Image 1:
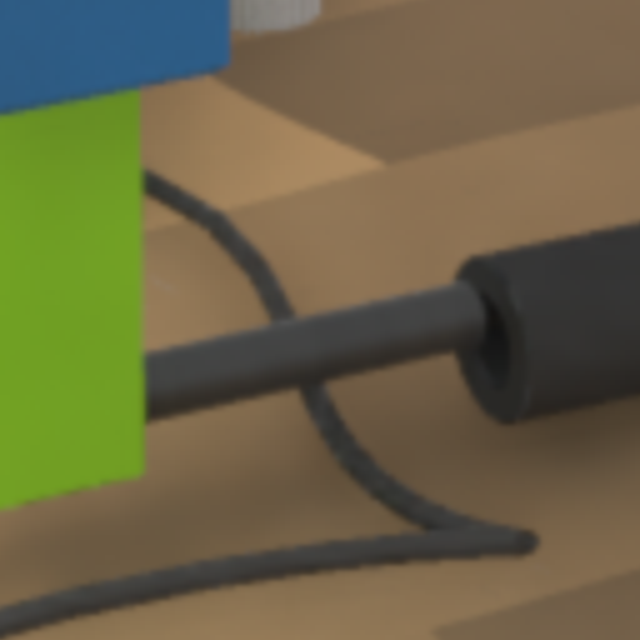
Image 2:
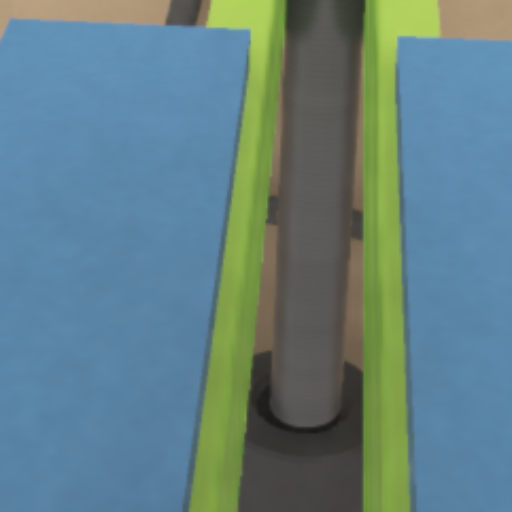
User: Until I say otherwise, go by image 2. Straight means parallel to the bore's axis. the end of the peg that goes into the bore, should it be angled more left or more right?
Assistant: left
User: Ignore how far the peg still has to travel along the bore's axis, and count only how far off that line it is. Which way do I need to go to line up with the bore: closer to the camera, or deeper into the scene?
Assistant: Deeper into the scene.
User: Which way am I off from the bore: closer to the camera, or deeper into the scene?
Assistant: Closer to the camera.
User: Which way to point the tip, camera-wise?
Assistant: Toward the camera.
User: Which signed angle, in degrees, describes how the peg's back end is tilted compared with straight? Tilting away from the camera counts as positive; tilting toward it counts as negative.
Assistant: -2°
